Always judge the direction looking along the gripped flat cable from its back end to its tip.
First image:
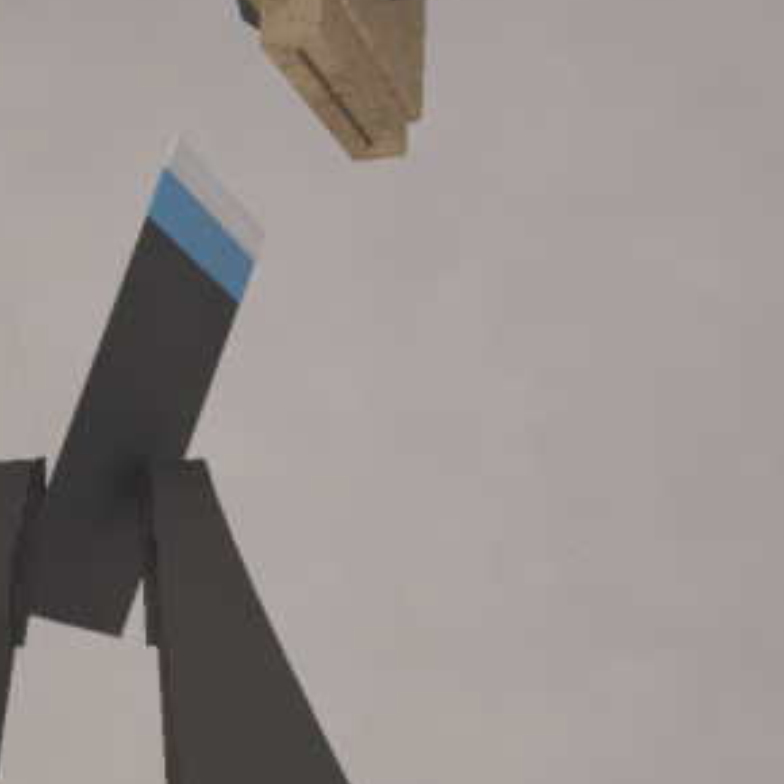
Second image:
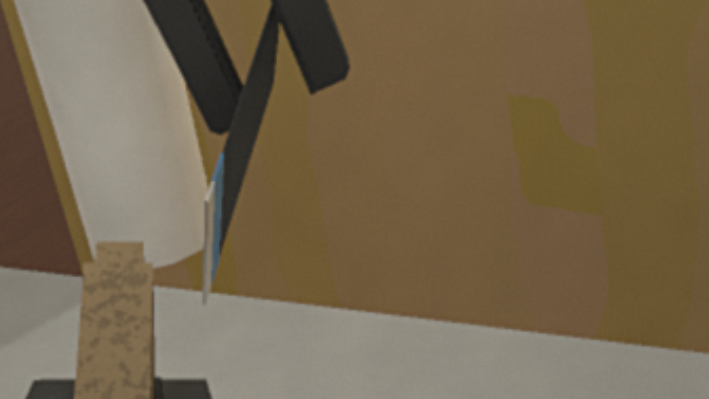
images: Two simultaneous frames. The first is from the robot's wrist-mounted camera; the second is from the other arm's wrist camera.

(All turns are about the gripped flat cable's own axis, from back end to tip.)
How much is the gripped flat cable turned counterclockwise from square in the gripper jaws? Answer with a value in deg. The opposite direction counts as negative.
28
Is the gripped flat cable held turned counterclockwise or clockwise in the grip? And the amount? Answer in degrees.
28 deg counterclockwise
